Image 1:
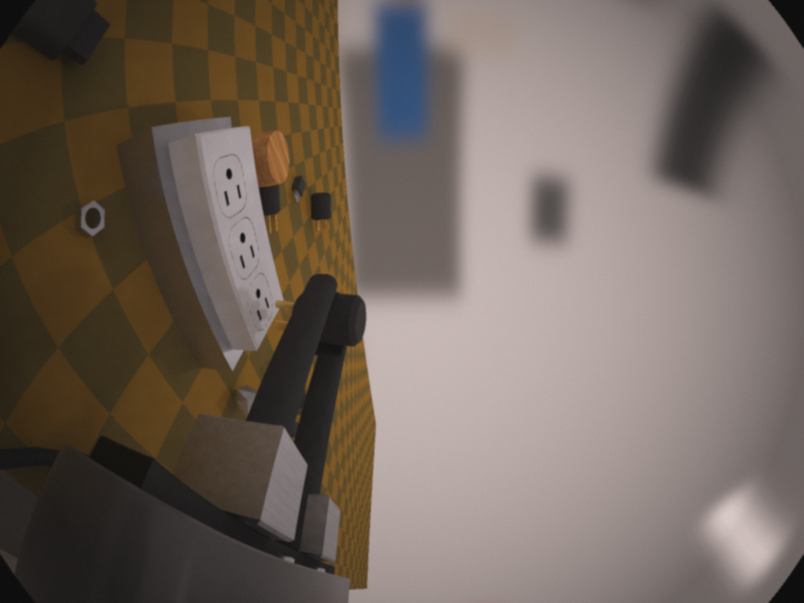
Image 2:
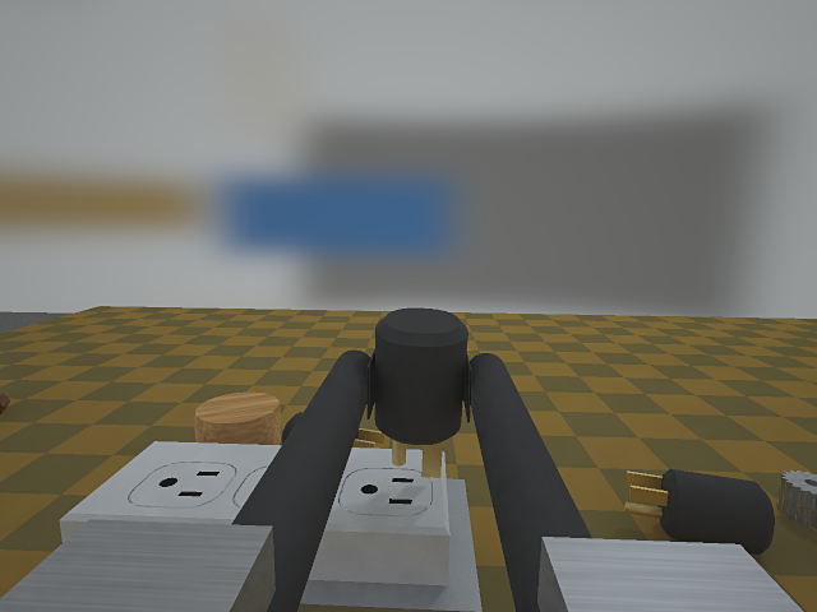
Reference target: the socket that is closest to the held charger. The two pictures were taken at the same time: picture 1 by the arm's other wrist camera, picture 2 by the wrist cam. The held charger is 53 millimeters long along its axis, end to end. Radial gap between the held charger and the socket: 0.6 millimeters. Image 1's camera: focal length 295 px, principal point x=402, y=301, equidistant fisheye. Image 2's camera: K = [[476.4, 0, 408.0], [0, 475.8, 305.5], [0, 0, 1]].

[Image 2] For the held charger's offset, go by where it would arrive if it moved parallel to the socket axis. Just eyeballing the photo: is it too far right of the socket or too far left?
It's too far right.
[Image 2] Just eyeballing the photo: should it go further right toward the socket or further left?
It should go further left.
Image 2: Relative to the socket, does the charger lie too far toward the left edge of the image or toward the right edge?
It lies too far toward the right edge.
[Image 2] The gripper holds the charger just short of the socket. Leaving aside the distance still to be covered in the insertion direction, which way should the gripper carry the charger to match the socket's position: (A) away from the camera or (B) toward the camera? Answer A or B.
B
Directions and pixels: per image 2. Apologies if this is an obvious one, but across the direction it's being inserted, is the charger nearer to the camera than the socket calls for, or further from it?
further
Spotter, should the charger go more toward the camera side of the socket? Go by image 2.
Yes
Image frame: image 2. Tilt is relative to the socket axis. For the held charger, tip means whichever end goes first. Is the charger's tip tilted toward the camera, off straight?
No.
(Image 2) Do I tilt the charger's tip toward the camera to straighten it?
Yes.
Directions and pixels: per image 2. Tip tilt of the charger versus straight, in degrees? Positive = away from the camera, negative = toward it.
+9°
